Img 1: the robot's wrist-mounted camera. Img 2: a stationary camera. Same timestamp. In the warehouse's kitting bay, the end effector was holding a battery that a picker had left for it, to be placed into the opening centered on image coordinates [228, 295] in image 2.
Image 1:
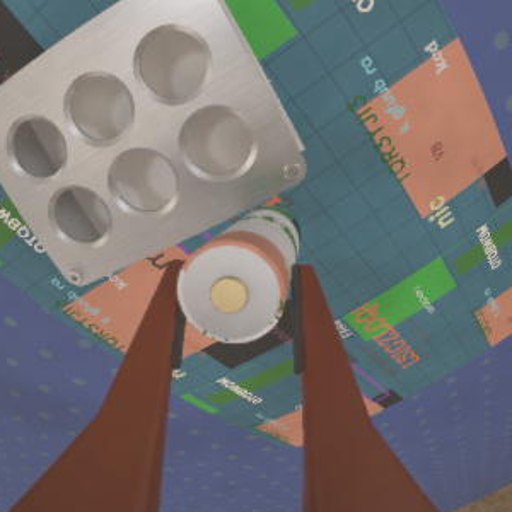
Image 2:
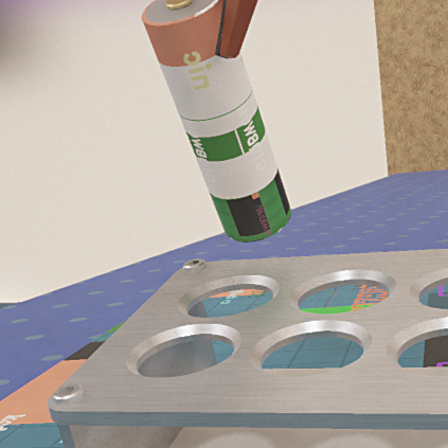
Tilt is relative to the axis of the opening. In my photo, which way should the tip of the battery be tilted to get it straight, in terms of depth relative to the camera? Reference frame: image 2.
Toward the camera

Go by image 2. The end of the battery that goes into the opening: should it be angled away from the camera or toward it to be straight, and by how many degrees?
Toward the camera, 18.4°

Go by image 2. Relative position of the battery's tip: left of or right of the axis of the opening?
Right

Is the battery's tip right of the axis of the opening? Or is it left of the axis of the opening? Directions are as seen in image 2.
Right

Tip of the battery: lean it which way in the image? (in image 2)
Left

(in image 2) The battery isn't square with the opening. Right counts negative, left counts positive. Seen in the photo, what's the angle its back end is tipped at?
7.8°

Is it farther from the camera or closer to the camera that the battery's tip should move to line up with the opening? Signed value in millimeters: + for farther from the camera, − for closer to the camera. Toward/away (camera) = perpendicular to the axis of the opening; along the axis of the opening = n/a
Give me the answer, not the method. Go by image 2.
-33.3
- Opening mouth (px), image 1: (217, 144)
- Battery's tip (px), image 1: (271, 234)
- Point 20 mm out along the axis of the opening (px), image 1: (213, 161)
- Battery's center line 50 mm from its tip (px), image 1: (247, 269)
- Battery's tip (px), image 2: (257, 220)
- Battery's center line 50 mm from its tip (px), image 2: (205, 73)
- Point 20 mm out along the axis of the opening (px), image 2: (214, 224)
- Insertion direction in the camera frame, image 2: [0.17, 0.92, 0.35]
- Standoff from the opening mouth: 8.8 mm
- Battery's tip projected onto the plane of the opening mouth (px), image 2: (262, 248)
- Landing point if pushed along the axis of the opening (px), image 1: (270, 223)

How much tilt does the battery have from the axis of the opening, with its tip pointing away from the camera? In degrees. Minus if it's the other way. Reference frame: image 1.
17.5

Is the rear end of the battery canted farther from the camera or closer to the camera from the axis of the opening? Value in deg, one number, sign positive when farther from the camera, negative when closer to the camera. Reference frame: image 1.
-17.5
